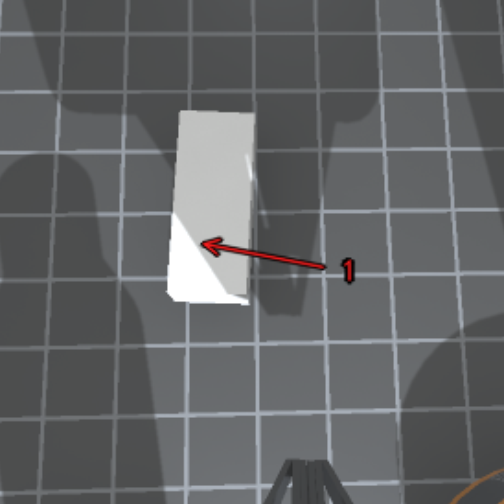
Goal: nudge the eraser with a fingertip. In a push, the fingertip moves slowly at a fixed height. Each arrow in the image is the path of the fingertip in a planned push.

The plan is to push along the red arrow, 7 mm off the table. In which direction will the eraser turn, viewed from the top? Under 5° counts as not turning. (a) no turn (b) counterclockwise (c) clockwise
c
